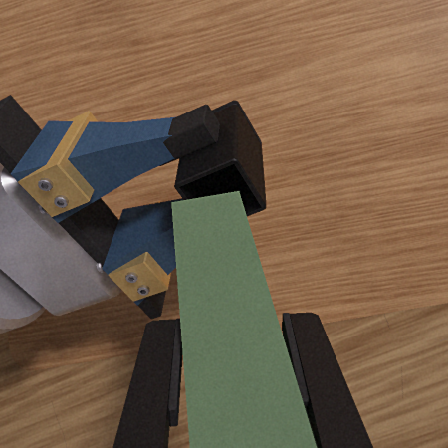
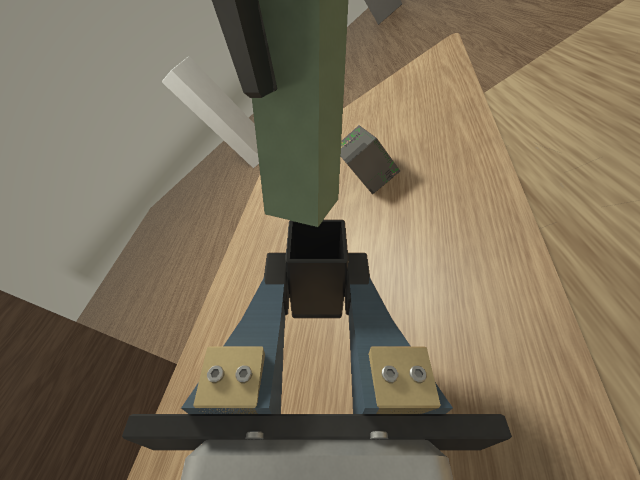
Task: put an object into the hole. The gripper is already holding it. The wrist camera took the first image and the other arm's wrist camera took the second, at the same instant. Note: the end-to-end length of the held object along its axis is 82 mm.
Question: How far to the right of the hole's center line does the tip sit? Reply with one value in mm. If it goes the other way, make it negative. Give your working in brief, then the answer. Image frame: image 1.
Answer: Tip at (209, 223), hole at (221, 197)
Gap along the axis ≈ 17.0 mm
Pushed straight in, it lands at (212, 187)
Its miss has a component of 9.6 px to the left
Scale that way ≈ 3.09 px/mm
Offset = 9.6 / 3.09 = 3.1 mm
=> -3.1

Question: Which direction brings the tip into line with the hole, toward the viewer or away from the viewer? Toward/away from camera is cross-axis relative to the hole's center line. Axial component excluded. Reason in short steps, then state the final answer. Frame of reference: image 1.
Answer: Image 1: tip at (209, 223), hole at (221, 197)
Image 2: tip at (302, 206), hole at (316, 239)
Let g be the gap along the axis, d the offset away from image 1's camera, and s the offset to the right in image 1
s ≈ -3.1 mm
In image 1 it looks 7.7 mm out along the axis: 0.63 g + 0.78 d + 0.01 s = 7.7
In image 2 it looks 11.2 mm out along the axis: 0.69 g - 0.38 d + 0.62 s = 11.2
Solving: g = 16.9 mm, d = -3.8 mm
=> Away

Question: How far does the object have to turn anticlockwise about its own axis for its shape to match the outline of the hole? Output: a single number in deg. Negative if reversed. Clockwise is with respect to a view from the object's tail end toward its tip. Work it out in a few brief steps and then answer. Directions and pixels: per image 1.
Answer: Across its tip, its midline runs from (176, 229) to (241, 218)
Matched to the hole, that would run from (181, 238) to (238, 208)
So it's rolled about 23° clockwise
=> 23

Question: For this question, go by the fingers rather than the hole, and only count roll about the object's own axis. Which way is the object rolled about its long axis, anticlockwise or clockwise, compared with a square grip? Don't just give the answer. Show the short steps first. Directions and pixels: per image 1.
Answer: Across its tip, its midline runs from (176, 229) to (241, 218)
Square in the fingers, that would run from (176, 227) to (241, 220)
So it's rolled about 5° anticlockwise
=> Anticlockwise

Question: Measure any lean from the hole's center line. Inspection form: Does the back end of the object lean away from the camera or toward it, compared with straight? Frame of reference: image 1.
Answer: The back end leans 5° toward the camera.
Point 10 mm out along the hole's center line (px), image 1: (220, 217)
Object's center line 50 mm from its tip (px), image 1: (237, 374)
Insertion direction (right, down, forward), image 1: [-0.02, -0.55, 0.84]
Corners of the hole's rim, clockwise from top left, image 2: (292, 221), (341, 221), (344, 258), (289, 258)
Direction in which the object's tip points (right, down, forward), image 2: [0.00, 0.81, 0.59]
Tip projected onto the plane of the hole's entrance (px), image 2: (304, 240)

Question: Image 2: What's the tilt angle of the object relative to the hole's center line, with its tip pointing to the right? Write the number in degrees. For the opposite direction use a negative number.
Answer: -1
